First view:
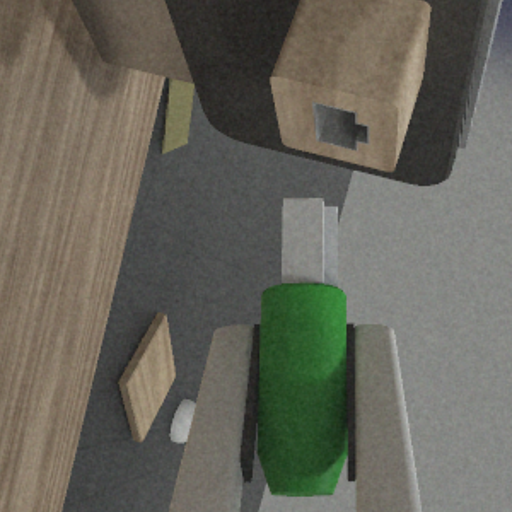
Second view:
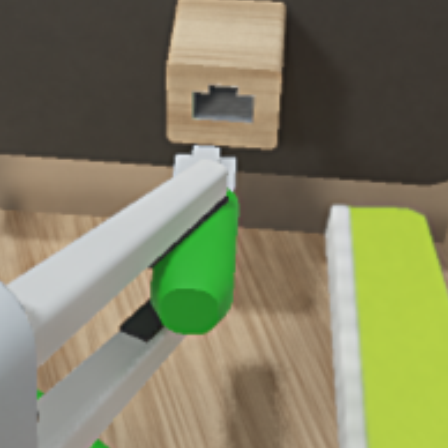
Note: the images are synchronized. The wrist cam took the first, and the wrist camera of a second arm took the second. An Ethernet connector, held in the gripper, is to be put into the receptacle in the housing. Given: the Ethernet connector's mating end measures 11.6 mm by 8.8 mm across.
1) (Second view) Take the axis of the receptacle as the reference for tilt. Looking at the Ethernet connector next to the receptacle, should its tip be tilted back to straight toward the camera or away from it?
Its tip should be tilted back toward the camera.
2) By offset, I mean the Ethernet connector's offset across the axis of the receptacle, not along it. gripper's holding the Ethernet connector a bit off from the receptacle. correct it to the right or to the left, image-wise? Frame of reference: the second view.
to the right
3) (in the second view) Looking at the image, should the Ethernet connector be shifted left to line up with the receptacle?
No
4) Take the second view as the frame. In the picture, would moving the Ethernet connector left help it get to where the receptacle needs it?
No
